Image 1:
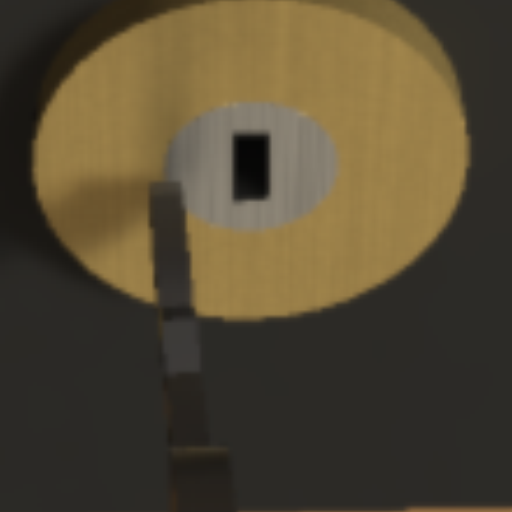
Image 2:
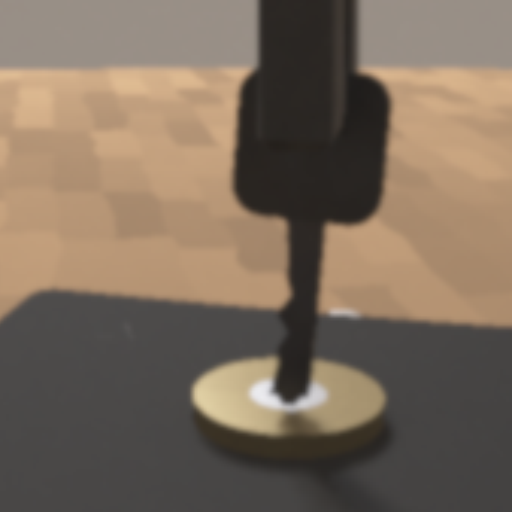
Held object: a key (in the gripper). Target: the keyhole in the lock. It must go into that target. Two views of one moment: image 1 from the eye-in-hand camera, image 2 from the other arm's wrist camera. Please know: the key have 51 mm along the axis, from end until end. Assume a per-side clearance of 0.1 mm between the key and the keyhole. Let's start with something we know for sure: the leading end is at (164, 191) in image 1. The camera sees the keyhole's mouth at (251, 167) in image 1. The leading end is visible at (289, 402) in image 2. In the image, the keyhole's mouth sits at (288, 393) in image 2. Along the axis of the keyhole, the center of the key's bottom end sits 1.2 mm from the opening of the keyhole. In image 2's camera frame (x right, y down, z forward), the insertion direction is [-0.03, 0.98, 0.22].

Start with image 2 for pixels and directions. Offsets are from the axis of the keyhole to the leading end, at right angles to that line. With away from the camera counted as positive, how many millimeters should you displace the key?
6.2 mm
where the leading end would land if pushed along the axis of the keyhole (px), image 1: (164, 179)
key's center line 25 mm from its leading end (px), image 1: (192, 480)
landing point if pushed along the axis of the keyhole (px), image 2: (288, 409)
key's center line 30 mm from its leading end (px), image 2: (305, 211)
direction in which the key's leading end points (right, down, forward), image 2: [-0.08, 0.98, 0.16]

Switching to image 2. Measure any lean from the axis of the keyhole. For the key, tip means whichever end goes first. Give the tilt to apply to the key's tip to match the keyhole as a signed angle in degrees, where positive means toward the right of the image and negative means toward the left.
+3°

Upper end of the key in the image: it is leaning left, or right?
right
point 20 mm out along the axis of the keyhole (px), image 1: (262, 381)

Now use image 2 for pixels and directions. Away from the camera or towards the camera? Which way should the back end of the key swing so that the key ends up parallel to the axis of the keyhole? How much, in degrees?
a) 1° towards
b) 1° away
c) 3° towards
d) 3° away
c
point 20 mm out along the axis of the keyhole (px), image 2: (292, 273)
